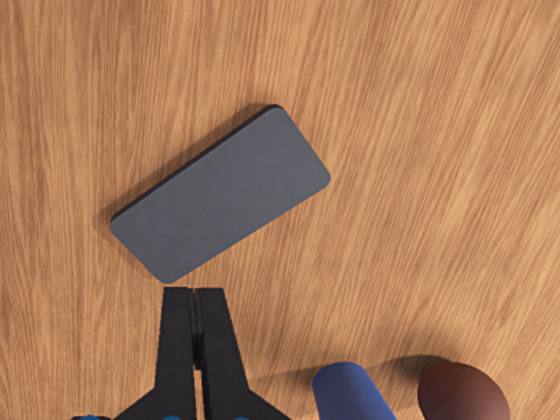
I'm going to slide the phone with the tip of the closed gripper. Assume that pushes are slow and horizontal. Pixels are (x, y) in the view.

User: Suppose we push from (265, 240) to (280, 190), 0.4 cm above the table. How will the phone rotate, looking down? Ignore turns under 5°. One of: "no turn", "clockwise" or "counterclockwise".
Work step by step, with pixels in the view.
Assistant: In the view, it goes mostly up.
The center of mass is at (216, 201).
The push's line passes right of the center of mass.
Pushing up, right of the center of mass, turns it counterclockwise.
Answer: counterclockwise
